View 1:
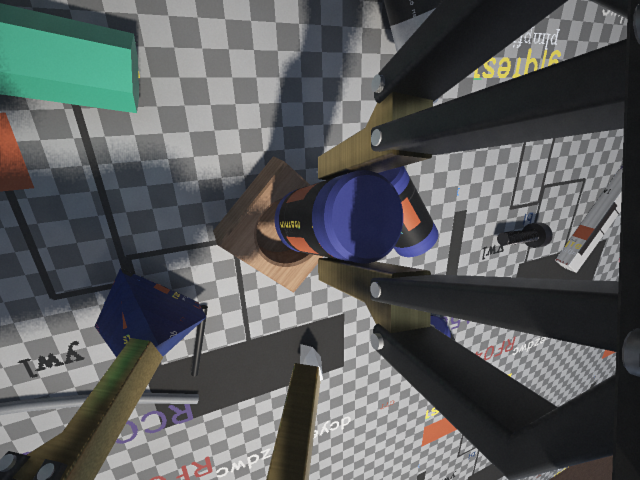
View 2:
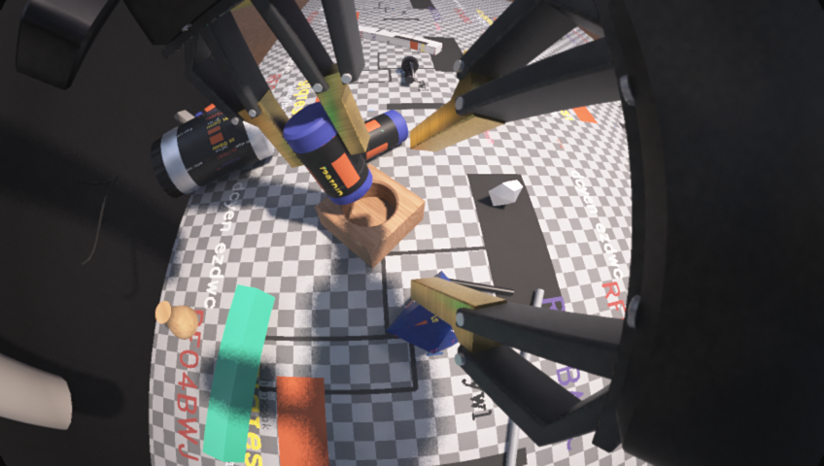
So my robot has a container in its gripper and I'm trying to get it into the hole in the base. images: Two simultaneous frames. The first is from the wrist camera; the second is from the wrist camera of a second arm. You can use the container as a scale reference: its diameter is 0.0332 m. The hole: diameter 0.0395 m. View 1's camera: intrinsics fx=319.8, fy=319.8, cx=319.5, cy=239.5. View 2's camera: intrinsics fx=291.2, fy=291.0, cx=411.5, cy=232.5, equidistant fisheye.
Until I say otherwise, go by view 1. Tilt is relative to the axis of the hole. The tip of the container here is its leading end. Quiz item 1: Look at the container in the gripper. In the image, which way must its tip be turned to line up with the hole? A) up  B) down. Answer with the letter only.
A

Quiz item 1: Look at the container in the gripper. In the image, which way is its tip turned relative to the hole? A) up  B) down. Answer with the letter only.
B

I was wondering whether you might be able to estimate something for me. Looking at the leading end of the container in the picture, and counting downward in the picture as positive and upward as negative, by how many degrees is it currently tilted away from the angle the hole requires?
+18°

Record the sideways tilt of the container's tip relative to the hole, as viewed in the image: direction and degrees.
Left, 3°

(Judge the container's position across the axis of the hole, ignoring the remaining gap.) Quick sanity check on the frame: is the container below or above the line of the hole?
Above

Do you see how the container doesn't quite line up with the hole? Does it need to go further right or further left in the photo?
It needs to go further left.
